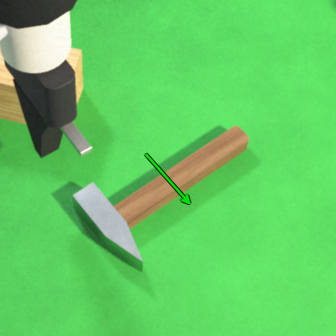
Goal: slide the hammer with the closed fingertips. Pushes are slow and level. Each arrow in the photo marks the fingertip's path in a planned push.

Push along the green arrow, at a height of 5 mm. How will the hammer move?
It slides, and turns clockwise by about 30° (seen from above).
